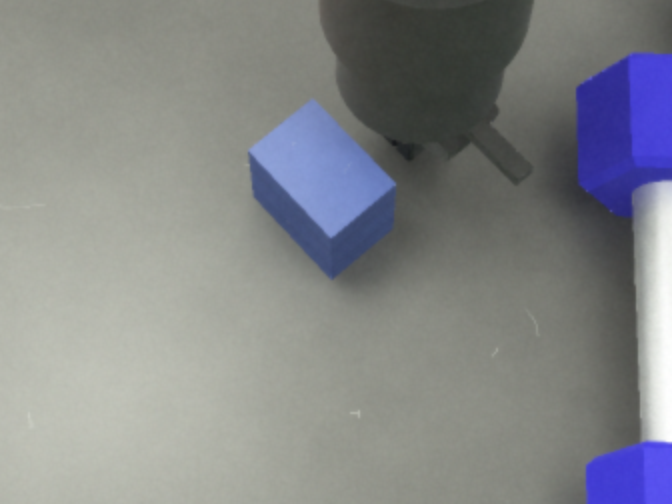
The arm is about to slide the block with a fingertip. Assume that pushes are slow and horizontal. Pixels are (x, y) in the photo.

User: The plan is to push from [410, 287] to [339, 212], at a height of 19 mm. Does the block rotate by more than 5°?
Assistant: No
